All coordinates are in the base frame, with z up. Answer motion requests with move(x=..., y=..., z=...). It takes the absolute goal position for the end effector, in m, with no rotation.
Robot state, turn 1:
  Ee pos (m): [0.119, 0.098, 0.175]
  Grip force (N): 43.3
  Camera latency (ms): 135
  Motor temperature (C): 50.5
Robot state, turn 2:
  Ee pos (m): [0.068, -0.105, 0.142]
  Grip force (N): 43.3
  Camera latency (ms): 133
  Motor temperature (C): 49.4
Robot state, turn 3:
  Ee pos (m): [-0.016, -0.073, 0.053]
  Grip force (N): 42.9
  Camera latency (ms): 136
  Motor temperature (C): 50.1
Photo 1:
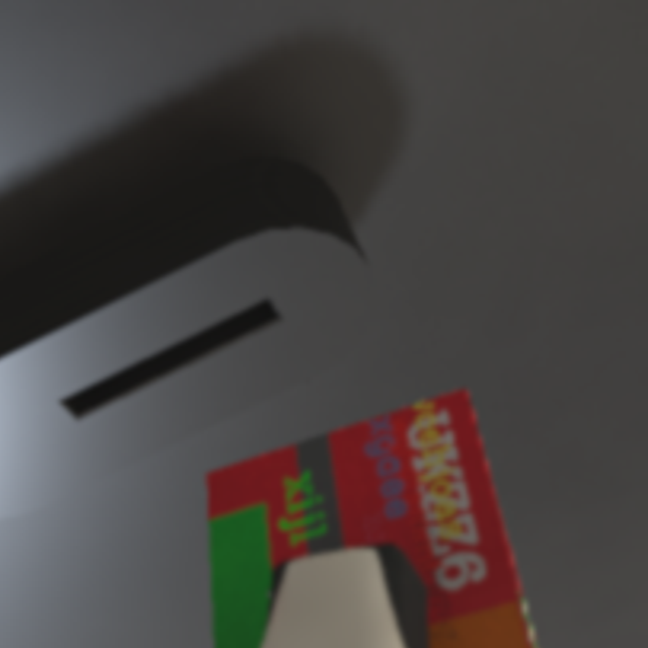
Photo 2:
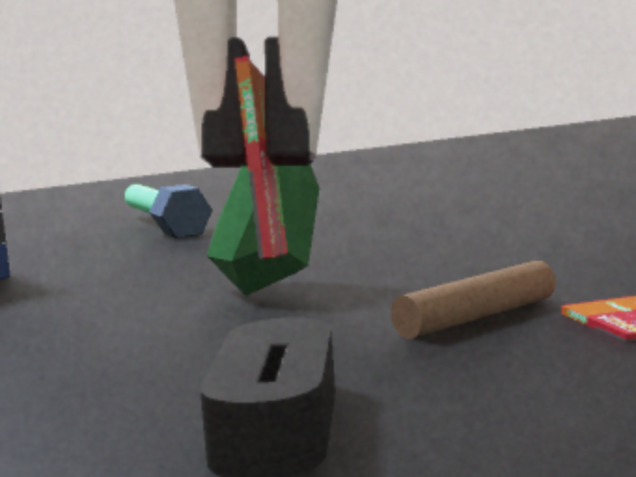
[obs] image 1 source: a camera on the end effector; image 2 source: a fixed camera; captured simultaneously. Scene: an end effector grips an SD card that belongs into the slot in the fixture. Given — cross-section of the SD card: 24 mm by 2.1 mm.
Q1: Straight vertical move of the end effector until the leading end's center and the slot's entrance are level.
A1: move(x=-0.016, y=-0.073, z=0.030)
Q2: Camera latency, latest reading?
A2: 136 ms
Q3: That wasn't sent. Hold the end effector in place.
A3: move(x=-0.016, y=-0.073, z=0.053)
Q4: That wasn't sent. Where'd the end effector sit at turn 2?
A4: [0.068, -0.105, 0.142]
